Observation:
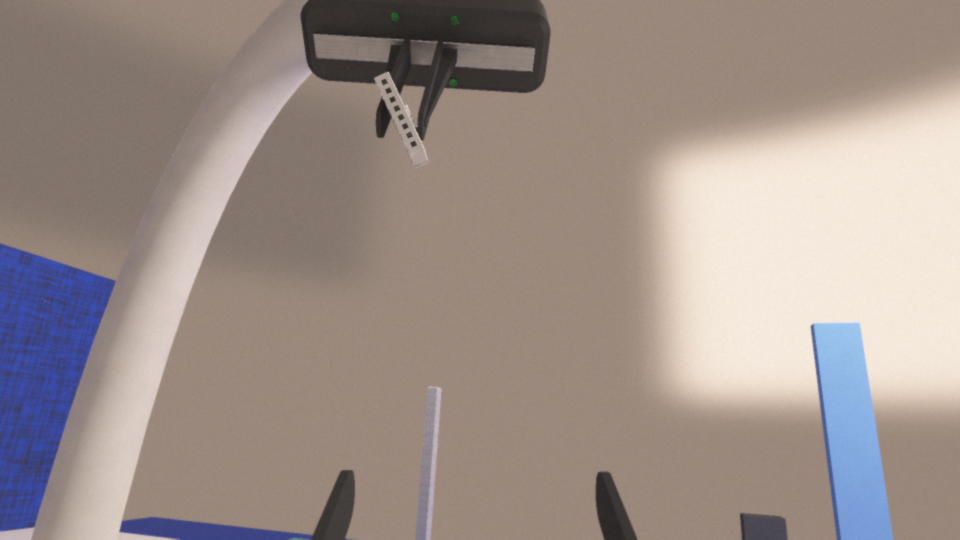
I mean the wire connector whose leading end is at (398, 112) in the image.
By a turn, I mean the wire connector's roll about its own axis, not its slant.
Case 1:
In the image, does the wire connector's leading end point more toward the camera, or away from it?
Toward
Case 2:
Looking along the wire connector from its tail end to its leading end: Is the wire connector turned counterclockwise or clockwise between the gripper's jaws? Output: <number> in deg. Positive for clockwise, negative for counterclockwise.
28
